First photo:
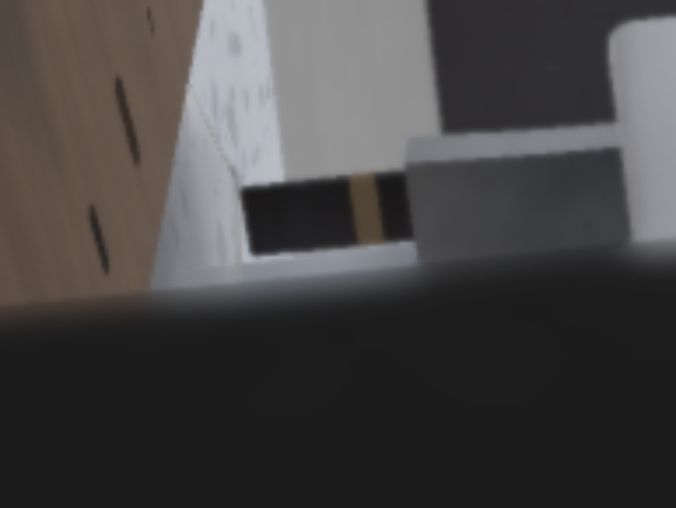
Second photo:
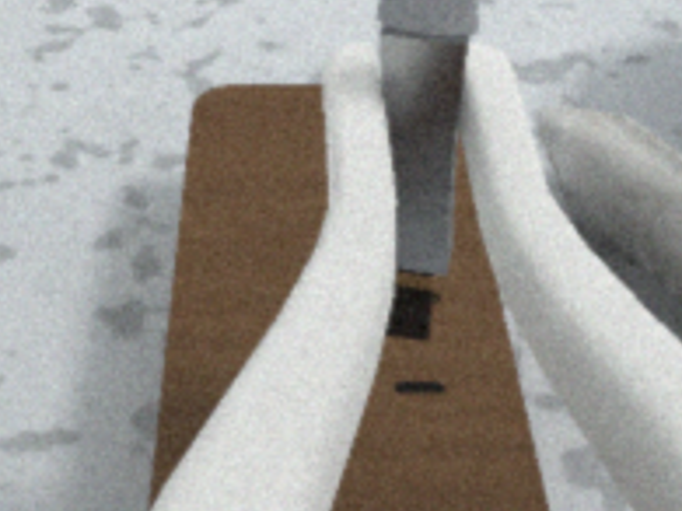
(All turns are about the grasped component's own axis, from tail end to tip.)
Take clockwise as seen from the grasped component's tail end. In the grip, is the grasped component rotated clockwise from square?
yes
